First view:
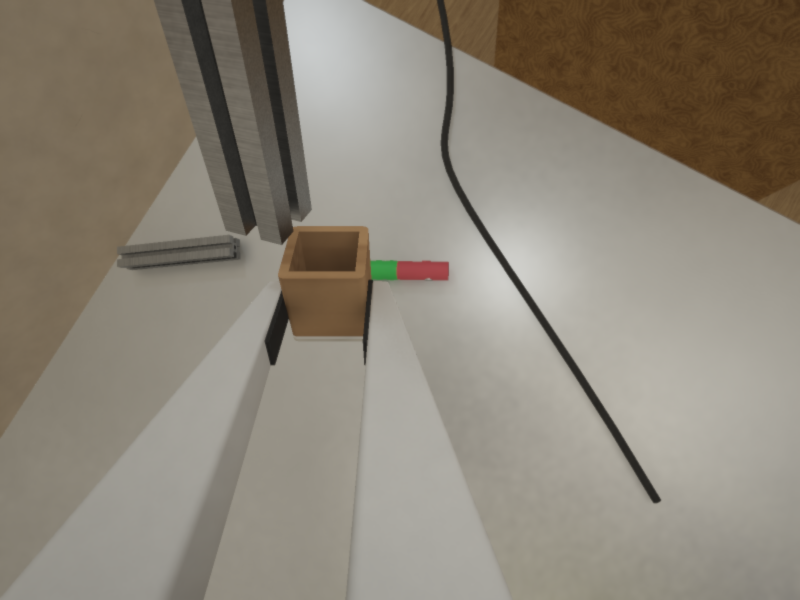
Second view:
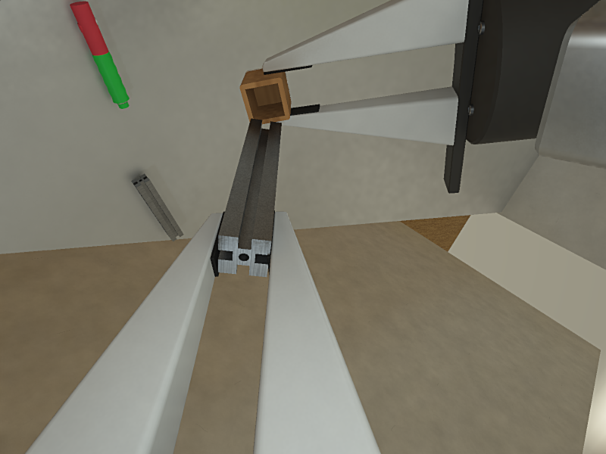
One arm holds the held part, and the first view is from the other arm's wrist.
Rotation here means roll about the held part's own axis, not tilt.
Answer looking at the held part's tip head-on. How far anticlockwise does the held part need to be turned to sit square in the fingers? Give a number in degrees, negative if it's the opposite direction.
-10

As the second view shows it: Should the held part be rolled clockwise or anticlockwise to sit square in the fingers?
anticlockwise

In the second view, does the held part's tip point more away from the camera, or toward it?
away

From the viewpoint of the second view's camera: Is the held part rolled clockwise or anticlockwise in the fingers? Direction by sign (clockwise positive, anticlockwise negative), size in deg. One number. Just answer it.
10

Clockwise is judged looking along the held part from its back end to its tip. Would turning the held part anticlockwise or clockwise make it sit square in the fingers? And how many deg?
10° anticlockwise
